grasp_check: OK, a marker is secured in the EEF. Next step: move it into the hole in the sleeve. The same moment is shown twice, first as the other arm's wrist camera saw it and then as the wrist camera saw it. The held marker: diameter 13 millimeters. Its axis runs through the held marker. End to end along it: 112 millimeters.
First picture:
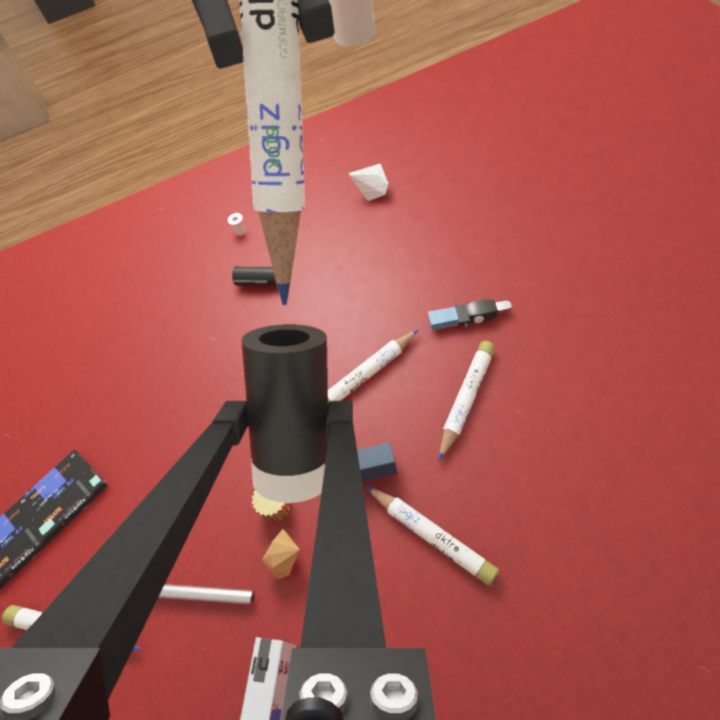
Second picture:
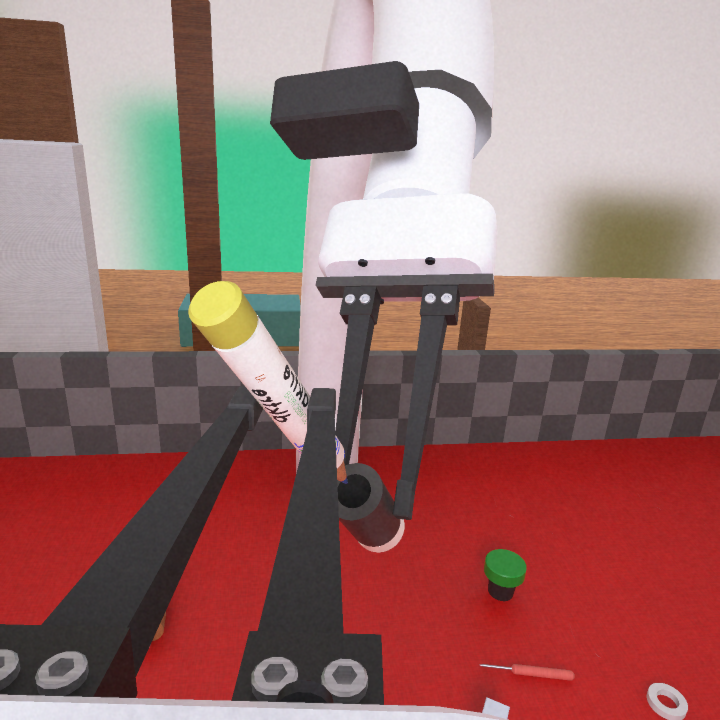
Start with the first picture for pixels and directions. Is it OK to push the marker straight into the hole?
Not yet. Move the marker 0.5 mm to the left. Then guide it straight in.
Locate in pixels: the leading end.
[284, 304]
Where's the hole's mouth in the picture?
[284, 337]
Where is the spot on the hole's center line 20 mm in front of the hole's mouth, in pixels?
[280, 265]
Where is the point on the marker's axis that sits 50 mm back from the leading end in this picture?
[274, 101]
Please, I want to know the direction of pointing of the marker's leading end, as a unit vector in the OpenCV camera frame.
[0.00, 0.93, 0.38]
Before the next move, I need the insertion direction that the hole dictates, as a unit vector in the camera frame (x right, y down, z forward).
[0.00, 0.93, 0.38]
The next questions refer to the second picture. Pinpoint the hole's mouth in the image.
[353, 490]
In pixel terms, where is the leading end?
[346, 482]
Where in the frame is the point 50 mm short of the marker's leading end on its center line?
[303, 423]
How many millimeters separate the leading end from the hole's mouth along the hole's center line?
9.4 mm
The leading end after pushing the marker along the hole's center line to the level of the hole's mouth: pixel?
[352, 491]
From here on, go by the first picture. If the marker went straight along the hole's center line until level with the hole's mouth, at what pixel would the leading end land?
[286, 337]
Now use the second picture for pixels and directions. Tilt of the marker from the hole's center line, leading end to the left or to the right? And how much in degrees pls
0 degrees
